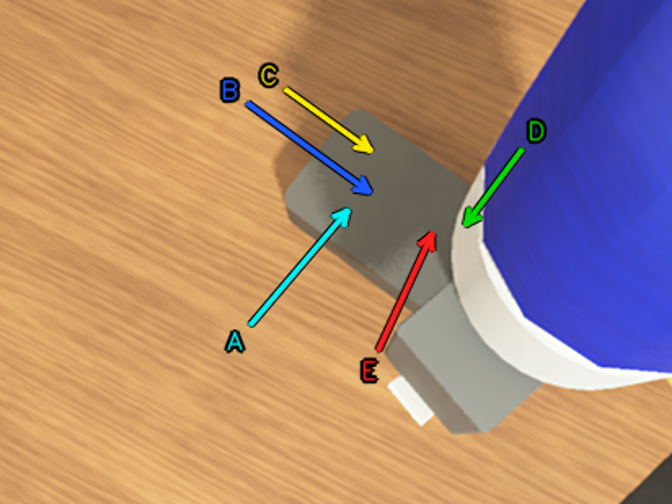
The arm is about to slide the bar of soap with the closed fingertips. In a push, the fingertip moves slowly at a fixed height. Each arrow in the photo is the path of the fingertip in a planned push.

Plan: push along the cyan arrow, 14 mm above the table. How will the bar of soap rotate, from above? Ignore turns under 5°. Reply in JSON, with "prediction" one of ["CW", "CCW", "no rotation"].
{"prediction": "CW"}
